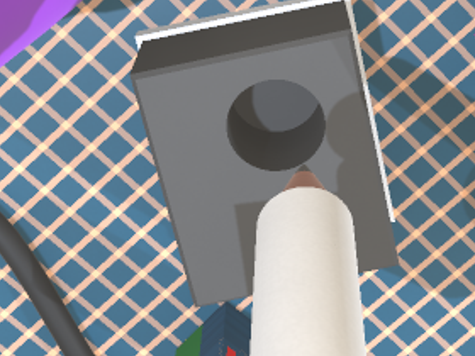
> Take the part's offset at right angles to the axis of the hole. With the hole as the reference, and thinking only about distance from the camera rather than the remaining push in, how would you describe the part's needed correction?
Further from the camera
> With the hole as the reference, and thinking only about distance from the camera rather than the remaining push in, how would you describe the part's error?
Closer to the camera than the target
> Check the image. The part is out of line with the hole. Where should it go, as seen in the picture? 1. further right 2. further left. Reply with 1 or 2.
2
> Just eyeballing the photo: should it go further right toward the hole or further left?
It should go further left.
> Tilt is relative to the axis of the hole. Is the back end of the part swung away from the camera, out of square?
Yes
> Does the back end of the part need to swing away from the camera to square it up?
No
